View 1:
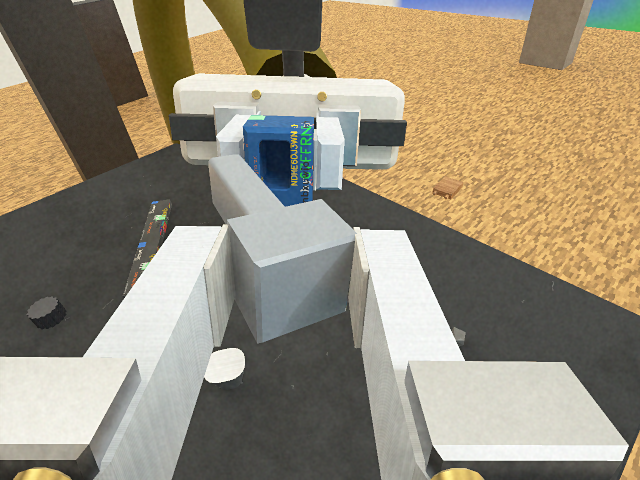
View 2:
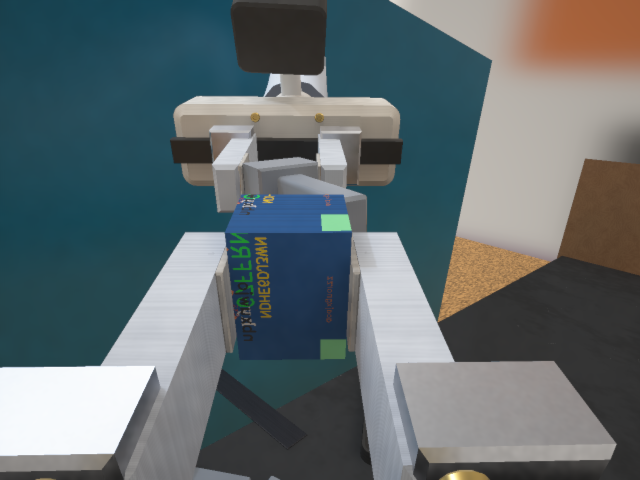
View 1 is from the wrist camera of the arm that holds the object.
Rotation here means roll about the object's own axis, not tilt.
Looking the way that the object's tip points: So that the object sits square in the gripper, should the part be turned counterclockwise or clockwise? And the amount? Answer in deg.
counterclockwise, 2 degrees

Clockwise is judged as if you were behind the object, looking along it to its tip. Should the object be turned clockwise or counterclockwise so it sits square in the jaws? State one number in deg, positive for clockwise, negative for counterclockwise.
-2

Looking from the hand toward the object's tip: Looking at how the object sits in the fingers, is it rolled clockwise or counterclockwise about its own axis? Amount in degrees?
clockwise, 2 degrees
